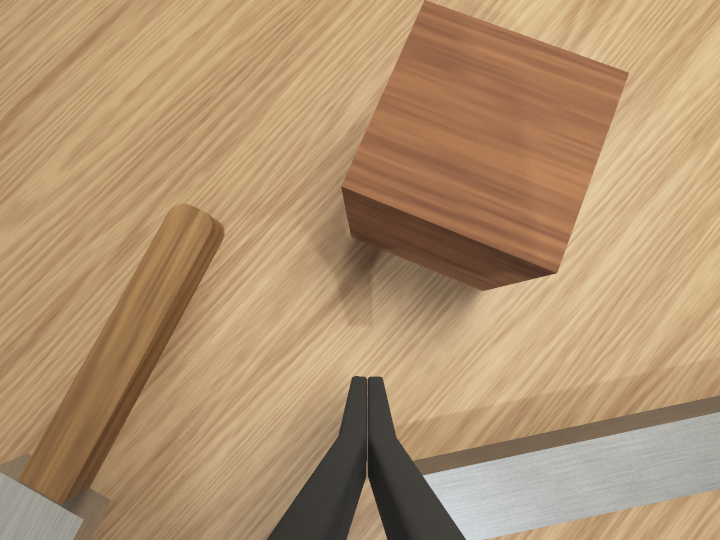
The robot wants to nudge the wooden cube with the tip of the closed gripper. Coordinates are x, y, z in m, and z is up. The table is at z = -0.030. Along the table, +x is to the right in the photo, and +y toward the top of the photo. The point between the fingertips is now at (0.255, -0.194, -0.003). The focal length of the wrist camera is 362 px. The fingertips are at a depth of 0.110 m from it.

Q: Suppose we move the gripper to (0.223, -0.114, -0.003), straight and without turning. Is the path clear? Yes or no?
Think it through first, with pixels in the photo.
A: Path of the gripper's tip: (367, 395) to (271, 148)
Height above the table: 0.027 m to 0.027 m
Nothing is in the way.
Answer: Yes
